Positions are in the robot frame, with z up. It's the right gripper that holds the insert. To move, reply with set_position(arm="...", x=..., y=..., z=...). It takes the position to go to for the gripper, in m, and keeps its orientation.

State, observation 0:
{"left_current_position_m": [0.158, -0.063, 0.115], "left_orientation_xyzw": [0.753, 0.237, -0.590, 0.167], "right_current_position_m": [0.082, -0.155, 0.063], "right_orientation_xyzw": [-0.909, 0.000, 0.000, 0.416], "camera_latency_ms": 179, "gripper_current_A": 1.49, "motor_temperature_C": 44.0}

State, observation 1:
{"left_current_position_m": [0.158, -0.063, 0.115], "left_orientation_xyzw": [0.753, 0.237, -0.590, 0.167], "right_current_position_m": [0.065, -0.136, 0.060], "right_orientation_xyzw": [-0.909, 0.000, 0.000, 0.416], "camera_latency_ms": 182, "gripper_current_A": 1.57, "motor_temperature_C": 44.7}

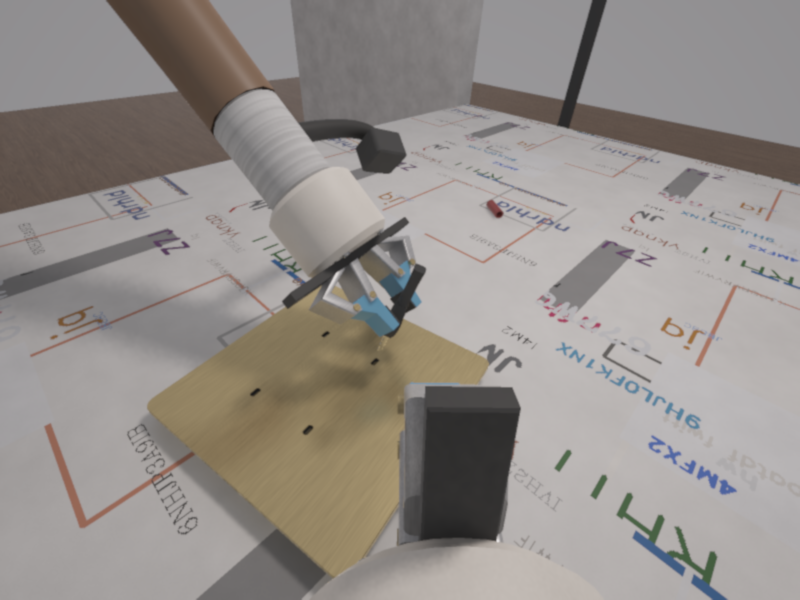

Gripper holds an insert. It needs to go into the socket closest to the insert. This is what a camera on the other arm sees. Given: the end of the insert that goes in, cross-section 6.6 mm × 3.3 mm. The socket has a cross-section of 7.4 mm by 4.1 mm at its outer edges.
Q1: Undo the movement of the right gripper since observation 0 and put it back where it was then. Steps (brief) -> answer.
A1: Now at [0.065, -0.136, 0.060]
Move by [0.017, -0.019, 0.003]
x: 0.065 + 0.017 = 0.082
y: -0.136 - 0.019 = -0.155
z: 0.060 + 0.003 = 0.063
Answer: set_position(arm="right", x=0.082, y=-0.155, z=0.063)
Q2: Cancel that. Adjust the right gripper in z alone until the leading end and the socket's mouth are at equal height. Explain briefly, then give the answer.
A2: Now at [0.065, -0.136, 0.060]
Move by [0.000, 0.000, -0.012]
x: 0.065 + 0.000 = 0.065
y: -0.136 + 0.000 = -0.136
z: 0.060 - 0.012 = 0.048
Answer: set_position(arm="right", x=0.065, y=-0.136, z=0.048)
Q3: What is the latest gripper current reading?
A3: 1.57 A
